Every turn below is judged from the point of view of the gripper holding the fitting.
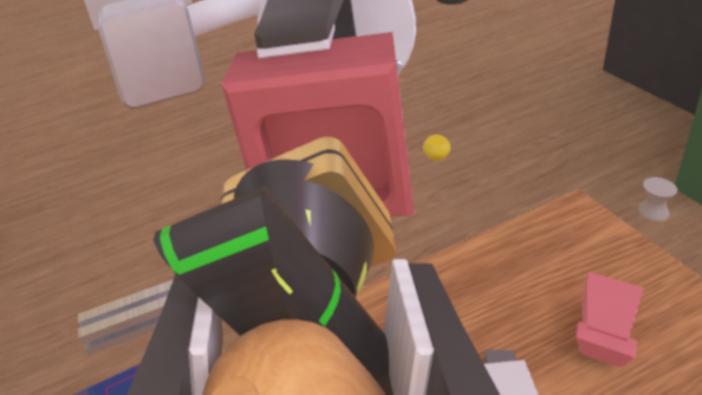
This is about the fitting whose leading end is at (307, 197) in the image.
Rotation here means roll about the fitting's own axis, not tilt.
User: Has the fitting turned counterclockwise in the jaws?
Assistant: yes
